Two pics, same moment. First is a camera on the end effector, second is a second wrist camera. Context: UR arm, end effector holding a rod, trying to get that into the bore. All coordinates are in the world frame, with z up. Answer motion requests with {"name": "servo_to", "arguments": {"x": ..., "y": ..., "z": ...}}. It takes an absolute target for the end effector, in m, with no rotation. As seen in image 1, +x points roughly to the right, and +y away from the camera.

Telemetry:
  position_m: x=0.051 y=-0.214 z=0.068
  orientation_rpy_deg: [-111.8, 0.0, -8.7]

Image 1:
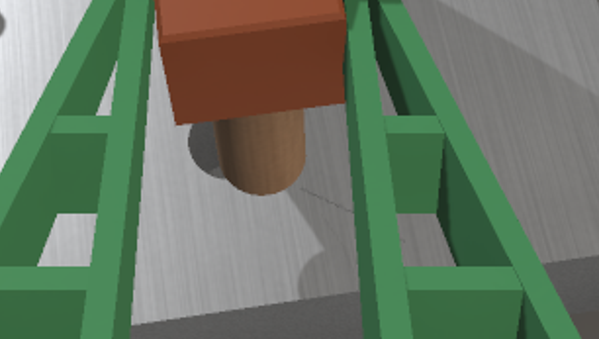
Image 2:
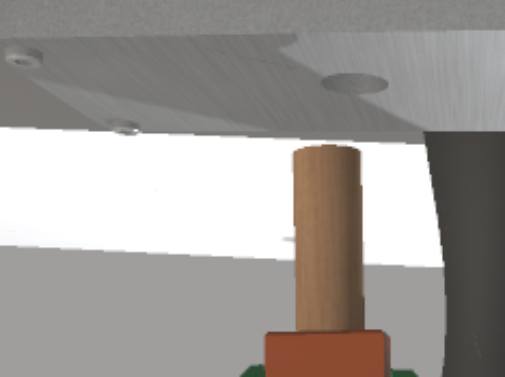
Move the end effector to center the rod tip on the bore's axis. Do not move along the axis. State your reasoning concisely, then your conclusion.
Now at x=0.051 y=-0.214 z=0.068
Move by x=-0.003 y=0.009 z=0.000
x: 0.051 - 0.003 = 0.048
y: -0.214 + 0.009 = -0.205
z: 0.068 + 0.000 = 0.068
Answer: {"name": "servo_to", "arguments": {"x": 0.048, "y": -0.205, "z": 0.068}}
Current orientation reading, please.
[-111.8, 0.0, -8.7]
